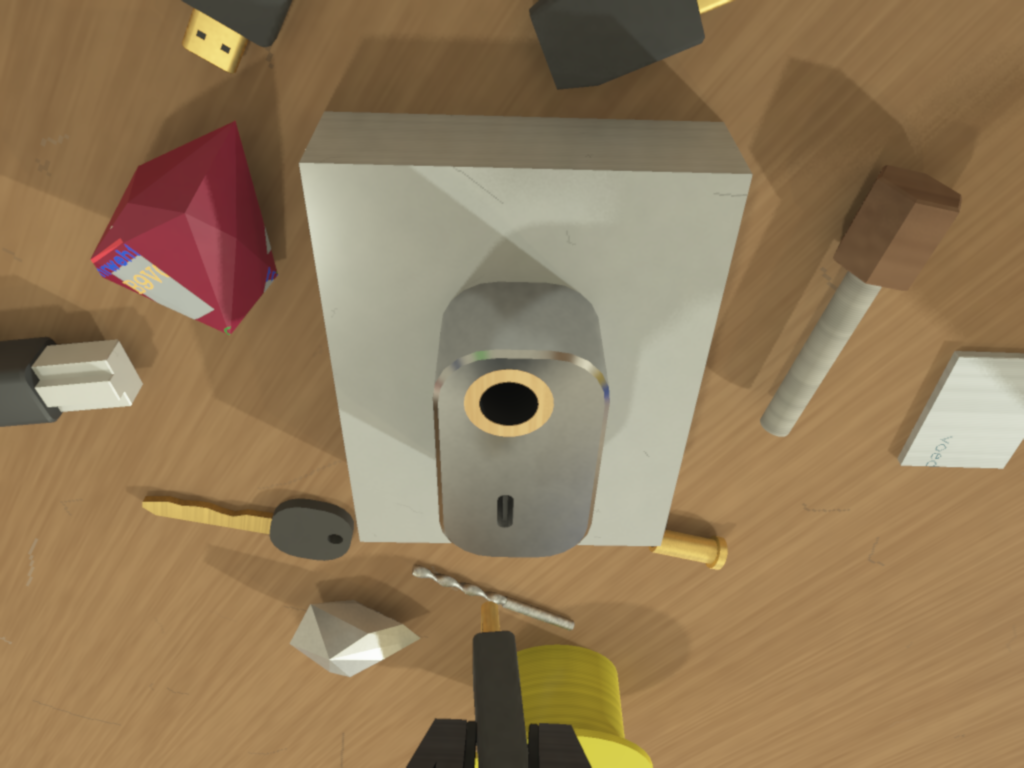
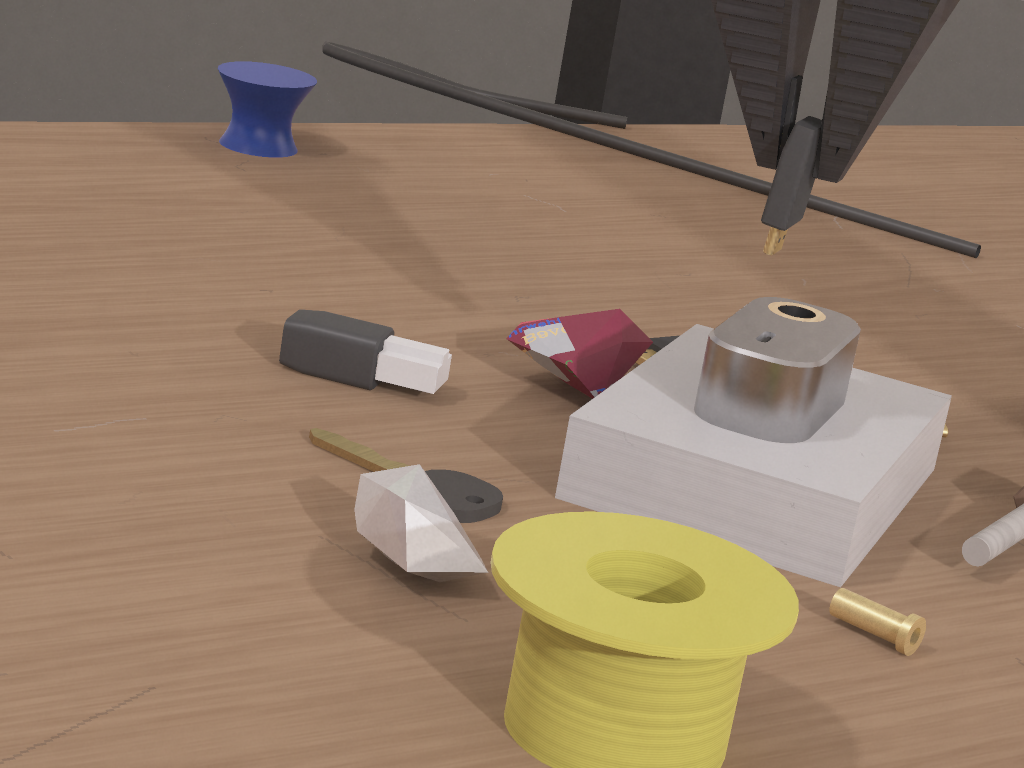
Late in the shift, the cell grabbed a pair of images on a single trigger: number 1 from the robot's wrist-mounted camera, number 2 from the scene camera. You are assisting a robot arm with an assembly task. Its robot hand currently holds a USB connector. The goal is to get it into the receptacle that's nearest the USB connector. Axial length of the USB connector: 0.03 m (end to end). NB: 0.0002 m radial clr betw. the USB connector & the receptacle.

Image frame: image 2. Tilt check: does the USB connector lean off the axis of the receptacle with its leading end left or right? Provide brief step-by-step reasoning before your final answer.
Leading end at (772, 250)
20 mm back along its center line: (798, 165)
If it were straight, that would be at (790, 162)
The difference has a component of 8.9 px right
At about 4.68 px/mm, that's 8.9 / 4.68 = 1.9 mm
Its back end leans asin(1.9 / 20) = 5° that way, so its leading end points left
Answer: Left
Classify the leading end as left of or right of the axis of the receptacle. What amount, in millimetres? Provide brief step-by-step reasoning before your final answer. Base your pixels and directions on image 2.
Leading end at (772, 250), receptacle at (765, 336)
Gap along the axis ≈ 19.6 mm
Pushed straight in, it lands at (754, 335)
Its miss has a component of 11.5 px left
Scale that way ≈ 4.56 px/mm
Offset = 11.5 / 4.56 = 2.5 mm
Answer: Left, 2.5 mm
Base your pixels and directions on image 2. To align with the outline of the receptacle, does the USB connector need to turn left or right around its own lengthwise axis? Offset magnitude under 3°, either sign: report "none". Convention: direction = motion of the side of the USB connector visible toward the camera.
none
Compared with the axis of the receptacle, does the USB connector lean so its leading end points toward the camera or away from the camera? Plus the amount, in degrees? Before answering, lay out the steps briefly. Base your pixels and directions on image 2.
Leading end at (772, 250)
20 mm back along its center line: (798, 165)
If it were straight, that would be at (790, 162)
The difference has a component of 0.4 px toward the camera
At about 1.05 px/mm, that's 0.4 / 1.05 = 0.4 mm
Its back end leans asin(0.4 / 20) = 1° that way, so its leading end points away from the camera
Answer: Away, 1°
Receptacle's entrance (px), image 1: (505, 511)
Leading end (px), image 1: (489, 615)
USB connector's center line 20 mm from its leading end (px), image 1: (500, 748)
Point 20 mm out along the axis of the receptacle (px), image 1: (504, 614)
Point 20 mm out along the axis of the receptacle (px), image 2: (783, 250)
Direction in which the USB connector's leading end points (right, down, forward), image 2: [-0.25, 0.90, 0.36]
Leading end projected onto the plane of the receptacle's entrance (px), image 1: (491, 515)
